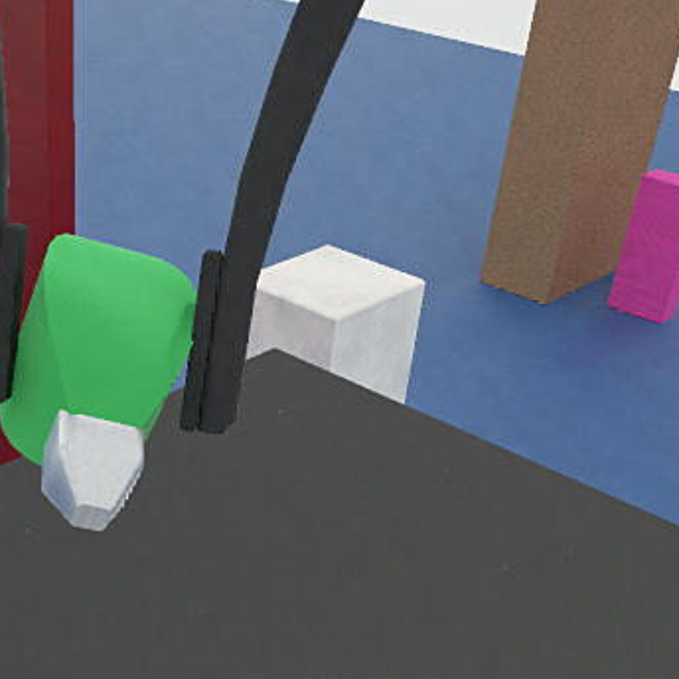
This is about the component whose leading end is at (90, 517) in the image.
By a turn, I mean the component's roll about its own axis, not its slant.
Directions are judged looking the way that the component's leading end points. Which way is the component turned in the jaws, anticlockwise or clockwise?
Anticlockwise
